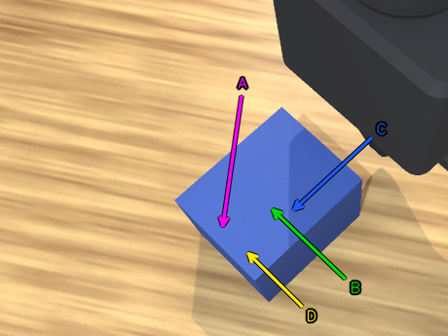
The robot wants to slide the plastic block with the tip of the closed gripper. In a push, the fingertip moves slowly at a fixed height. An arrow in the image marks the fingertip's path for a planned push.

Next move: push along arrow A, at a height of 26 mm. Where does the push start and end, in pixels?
From (241, 96) to (222, 225)

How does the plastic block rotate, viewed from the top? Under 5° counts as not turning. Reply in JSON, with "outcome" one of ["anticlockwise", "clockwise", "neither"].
{"outcome": "anticlockwise"}
